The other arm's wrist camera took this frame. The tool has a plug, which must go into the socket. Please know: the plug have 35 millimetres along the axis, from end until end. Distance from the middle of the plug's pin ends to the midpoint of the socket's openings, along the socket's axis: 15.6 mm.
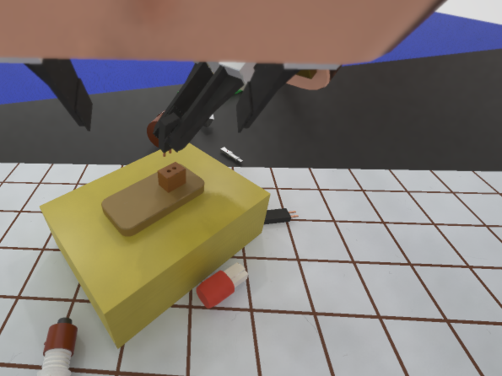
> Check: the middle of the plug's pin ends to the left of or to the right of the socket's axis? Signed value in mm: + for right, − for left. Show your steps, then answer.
Tip at (167, 154), socket at (171, 169)
Gap along the axis ≈ 15.6 mm
Pushed straight in, it lands at (168, 171)
Its miss has a component of 3.3 px left
Scale that way ≈ 1.36 px/mm
Offset = 3.3 / 1.36 = 2.4 mm
=> -2.4

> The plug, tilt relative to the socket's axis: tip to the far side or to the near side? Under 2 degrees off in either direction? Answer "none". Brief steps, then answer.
If it were straight, the plug would be seen about 55° from end-on
It's seen about 38° from end-on
Its back end leans 55 - 38 = 17° to the near side, so its tip points to the far side
=> Far side

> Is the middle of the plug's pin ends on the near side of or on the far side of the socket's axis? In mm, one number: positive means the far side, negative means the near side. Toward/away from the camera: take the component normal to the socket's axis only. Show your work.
Tip at (167, 154), socket at (171, 169)
Gap along the axis ≈ 15.6 mm
Pushed straight in, it lands at (168, 171)
Its miss has a component of 1.9 px to the near side
Scale that way ≈ 0.84 px/mm
Offset = 1.9 / 0.84 = 2.3 mm
=> -2.3

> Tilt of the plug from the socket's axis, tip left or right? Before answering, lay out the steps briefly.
Tip at (167, 154)
30 mm back along its center line: (169, 124)
If it were straight, that would be at (164, 115)
The difference has a component of 4.0 px right
At about 1.6 px/mm, that's 4.0 / 1.6 = 2.5 mm
Its back end leans asin(2.5 / 30) = 5° that way, so its tip points left
=> Left

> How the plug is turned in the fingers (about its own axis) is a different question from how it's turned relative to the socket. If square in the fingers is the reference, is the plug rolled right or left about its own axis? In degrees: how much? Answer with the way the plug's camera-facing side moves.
Hard to tell from this view: probably between 15 degrees left and 25 degrees right. A closer look or another angle would help.
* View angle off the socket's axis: 52 degrees
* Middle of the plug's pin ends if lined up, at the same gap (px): (170, 152)
